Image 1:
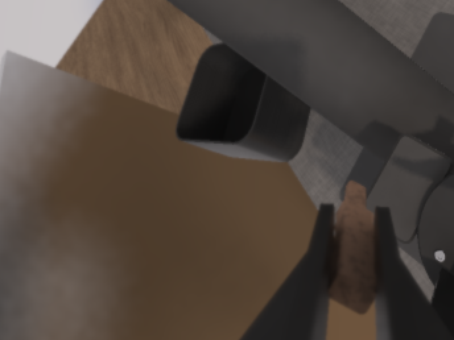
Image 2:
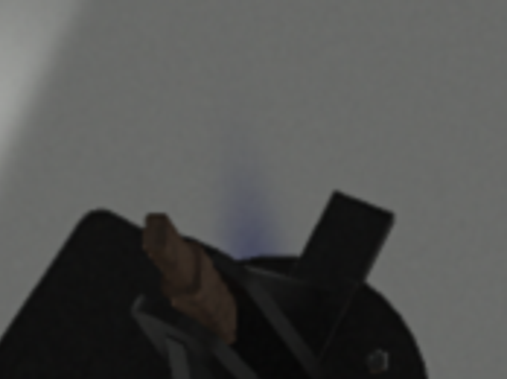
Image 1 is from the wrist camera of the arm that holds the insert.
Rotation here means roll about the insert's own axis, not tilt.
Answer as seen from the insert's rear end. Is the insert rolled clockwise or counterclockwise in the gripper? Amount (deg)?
27 degrees clockwise

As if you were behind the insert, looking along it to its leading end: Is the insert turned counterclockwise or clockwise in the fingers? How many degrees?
27 degrees clockwise

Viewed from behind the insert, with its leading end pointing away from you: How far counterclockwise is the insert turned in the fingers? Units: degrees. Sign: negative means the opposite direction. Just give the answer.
-27

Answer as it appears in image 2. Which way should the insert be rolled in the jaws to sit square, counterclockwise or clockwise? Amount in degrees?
27 degrees clockwise
